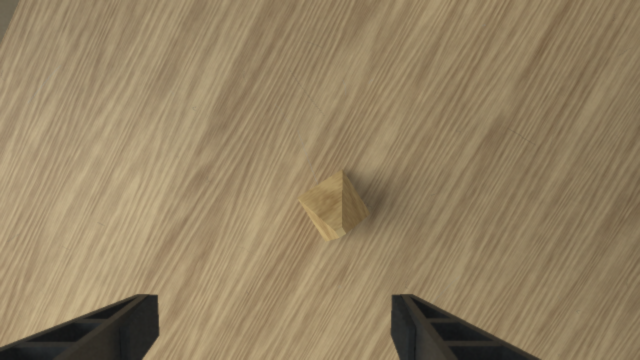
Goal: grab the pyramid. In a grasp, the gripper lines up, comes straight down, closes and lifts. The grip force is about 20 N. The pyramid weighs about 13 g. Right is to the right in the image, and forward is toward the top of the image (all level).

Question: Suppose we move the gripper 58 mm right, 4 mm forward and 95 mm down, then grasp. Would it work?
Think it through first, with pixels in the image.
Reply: Open fingertips: (342, 223) and (474, 223)
Their height above the table: 40 mm
Way in: a finger hits the pyramid at (344, 231).
Answer: No

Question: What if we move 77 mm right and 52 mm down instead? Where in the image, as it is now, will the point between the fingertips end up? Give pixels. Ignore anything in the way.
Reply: (479, 257)

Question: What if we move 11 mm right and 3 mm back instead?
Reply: (313, 323)

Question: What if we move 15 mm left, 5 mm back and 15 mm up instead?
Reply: (212, 359)

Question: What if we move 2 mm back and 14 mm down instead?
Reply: (279, 301)

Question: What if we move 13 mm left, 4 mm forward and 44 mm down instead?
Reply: (251, 255)

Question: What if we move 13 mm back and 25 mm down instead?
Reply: (281, 320)
